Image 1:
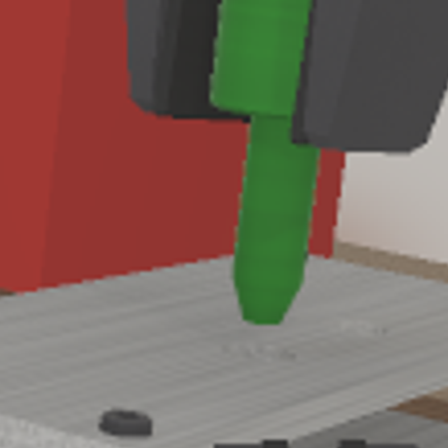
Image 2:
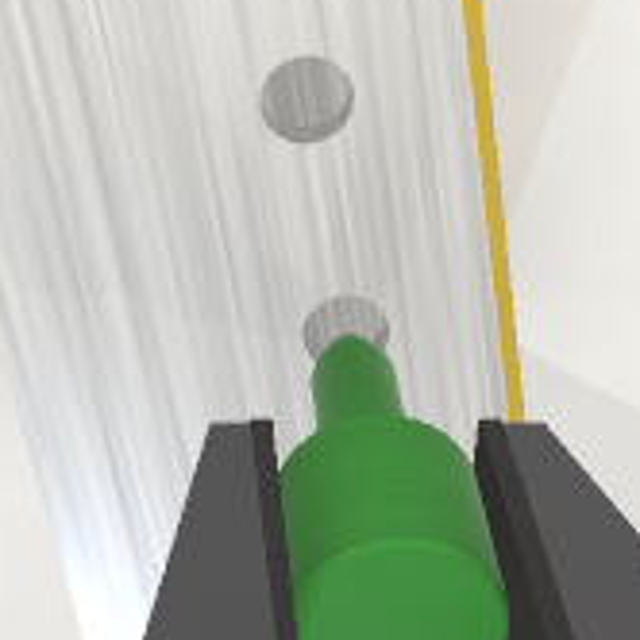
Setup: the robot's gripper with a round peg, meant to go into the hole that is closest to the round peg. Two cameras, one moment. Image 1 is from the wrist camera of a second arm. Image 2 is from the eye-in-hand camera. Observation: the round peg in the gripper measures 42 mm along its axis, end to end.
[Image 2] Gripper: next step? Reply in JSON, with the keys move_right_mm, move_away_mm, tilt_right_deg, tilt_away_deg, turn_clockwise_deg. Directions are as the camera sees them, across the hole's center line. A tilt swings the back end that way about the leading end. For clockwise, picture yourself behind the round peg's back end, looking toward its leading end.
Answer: {"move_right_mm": 0.0, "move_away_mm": 0.0, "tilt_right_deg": 0, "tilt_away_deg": 0, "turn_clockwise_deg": 0}
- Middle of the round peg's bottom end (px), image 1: (261, 321)
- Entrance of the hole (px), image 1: (258, 352)
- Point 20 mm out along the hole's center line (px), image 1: (281, 181)
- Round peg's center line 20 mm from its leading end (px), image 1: (283, 149)
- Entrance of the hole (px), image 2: (345, 333)
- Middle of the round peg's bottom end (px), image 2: (348, 353)
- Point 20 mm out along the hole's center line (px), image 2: (366, 444)
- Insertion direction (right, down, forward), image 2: [0.00, -0.55, 0.84]
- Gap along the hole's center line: 4 mm
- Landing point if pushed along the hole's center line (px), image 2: (345, 334)
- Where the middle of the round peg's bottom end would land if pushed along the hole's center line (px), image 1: (257, 352)

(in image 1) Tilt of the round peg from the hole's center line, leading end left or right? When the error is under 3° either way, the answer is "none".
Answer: none
